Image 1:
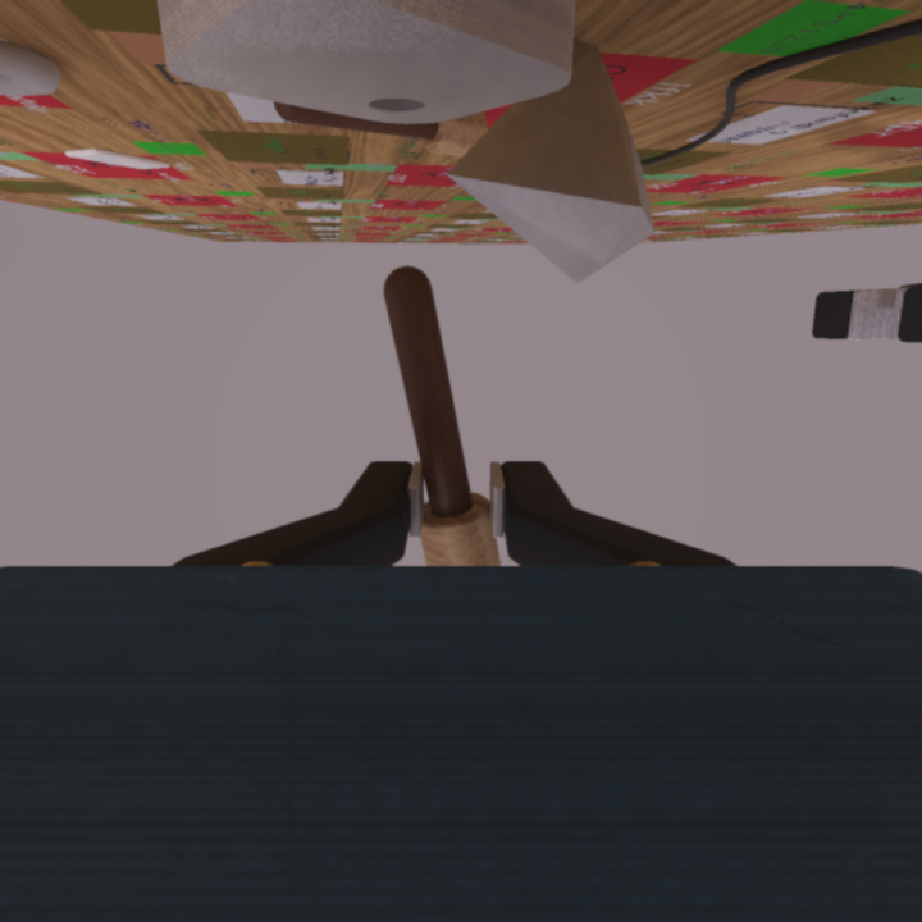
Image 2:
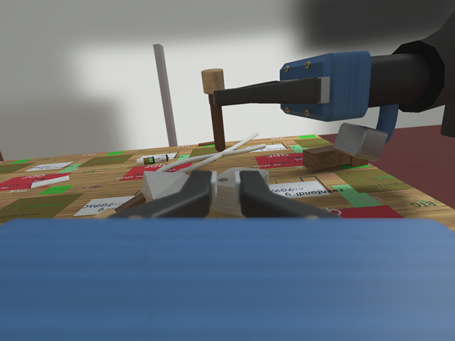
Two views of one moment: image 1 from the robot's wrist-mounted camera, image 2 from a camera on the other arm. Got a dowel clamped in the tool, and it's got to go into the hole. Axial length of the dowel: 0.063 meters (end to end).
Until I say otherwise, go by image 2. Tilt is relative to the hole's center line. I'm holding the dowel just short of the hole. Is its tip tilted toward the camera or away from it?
Away from the camera.

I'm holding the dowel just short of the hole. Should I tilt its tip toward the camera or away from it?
Toward the camera.

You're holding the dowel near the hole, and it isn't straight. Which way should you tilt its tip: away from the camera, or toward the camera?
toward
